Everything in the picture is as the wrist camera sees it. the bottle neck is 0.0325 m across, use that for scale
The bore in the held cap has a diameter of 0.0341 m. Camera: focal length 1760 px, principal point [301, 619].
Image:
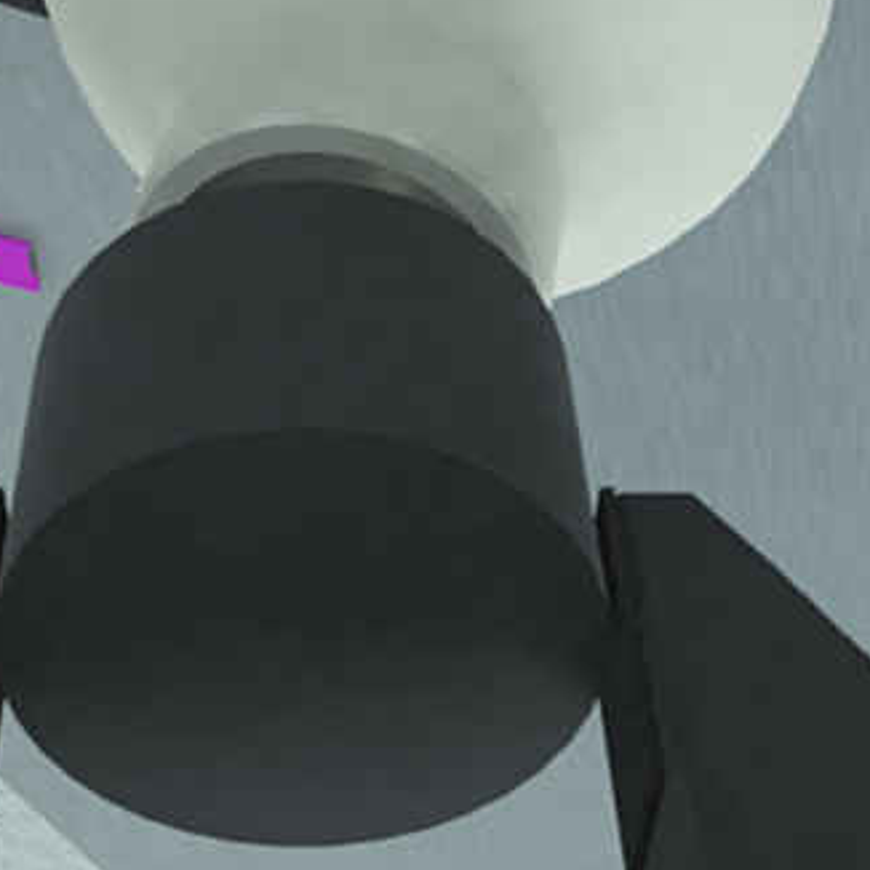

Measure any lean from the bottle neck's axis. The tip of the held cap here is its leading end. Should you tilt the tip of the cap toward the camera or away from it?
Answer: toward
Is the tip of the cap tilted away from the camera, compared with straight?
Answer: Yes
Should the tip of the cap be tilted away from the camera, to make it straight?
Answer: No
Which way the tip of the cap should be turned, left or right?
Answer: It should be turned to the right.
